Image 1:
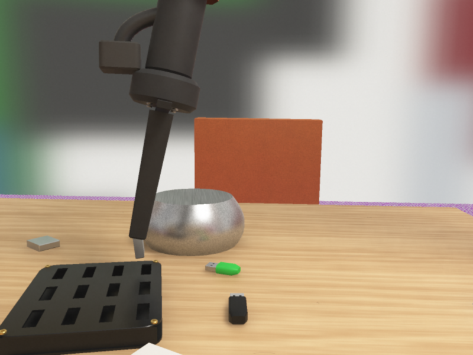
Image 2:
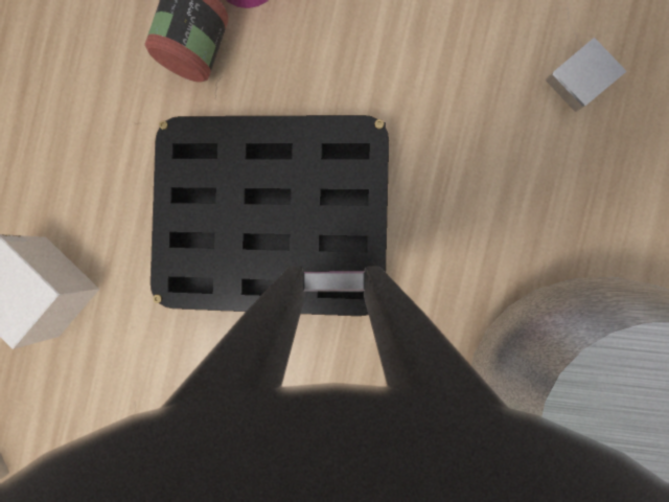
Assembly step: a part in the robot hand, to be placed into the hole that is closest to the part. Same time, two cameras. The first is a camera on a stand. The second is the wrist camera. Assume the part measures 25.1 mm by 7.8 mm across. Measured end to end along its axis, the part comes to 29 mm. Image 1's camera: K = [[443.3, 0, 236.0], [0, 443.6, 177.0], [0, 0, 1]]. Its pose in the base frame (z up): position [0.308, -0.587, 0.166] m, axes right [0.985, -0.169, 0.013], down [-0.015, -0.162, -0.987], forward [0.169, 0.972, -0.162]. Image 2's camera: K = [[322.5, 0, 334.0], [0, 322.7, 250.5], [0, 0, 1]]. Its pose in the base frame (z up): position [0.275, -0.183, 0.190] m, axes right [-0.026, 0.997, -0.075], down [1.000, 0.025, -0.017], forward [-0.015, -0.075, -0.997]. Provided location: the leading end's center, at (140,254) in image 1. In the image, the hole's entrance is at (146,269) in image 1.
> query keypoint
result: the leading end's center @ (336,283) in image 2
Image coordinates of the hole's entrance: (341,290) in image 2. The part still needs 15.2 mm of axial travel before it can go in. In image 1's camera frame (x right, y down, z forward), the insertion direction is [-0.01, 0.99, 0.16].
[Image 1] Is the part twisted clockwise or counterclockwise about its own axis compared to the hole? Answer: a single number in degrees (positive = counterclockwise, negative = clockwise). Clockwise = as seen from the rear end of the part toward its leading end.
2
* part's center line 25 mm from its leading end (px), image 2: (334,281)
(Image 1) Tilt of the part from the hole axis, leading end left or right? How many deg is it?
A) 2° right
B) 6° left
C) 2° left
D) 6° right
D
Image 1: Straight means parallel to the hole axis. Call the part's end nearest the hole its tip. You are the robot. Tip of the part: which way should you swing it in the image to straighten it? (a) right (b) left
b
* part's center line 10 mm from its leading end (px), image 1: (138,243)
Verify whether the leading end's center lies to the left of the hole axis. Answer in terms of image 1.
yes
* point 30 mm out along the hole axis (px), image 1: (145,237)
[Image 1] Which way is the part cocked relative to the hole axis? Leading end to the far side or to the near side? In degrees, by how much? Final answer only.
near side, 2°
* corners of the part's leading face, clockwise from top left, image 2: (312,276), (360,276), (360,289), (312,289)
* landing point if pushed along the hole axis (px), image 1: (140,270)
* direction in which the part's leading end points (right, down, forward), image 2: [0.04, 0.13, 0.99]
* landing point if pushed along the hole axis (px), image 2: (338,280)
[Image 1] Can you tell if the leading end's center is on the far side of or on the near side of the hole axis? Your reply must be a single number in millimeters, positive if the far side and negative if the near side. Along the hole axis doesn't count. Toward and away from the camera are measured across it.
-1.8
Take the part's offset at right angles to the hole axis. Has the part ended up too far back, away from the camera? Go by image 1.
No
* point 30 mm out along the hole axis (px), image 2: (338,297)
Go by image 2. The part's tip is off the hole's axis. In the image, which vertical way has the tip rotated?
Down
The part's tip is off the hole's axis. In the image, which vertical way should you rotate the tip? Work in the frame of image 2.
Up
